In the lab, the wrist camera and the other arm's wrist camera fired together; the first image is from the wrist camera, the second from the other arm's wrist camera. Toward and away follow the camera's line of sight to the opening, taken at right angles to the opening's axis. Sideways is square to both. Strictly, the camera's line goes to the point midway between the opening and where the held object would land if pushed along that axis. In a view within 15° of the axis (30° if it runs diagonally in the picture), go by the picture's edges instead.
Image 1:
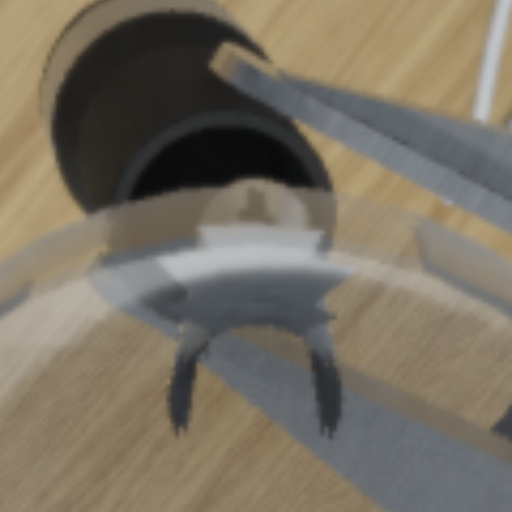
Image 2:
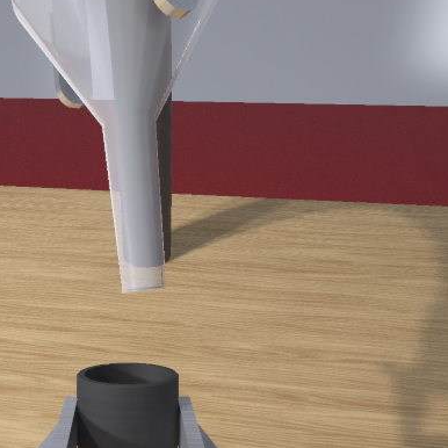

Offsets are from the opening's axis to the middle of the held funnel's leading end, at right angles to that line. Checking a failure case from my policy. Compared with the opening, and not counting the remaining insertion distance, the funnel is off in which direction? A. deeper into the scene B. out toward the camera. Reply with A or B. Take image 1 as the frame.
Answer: B

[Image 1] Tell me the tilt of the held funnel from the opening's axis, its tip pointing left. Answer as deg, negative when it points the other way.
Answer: -9.0

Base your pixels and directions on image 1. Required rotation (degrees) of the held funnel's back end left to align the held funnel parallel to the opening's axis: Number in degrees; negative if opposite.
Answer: -9.0

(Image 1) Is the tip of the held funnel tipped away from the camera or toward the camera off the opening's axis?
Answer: away

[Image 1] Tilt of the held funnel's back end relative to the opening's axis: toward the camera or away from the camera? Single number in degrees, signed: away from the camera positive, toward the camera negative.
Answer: -5.0
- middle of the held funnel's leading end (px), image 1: (255, 232)
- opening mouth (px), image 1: (223, 221)
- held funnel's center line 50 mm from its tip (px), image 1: (255, 420)
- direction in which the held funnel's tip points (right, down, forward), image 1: [-0.04, -0.23, 0.97]
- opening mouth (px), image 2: (127, 373)
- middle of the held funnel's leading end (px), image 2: (144, 291)
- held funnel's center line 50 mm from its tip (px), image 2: (127, 107)
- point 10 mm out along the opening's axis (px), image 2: (127, 335)
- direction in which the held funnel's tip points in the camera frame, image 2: [0.09, 0.99, -0.06]
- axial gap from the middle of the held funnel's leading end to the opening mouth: 21.4 mm
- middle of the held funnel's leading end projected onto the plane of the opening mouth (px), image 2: (144, 370)
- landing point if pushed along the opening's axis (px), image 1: (222, 176)

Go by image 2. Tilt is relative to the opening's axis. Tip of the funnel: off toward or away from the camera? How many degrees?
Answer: Toward, 8.8°

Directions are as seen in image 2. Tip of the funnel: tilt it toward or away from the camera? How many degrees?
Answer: Away, 8.8°
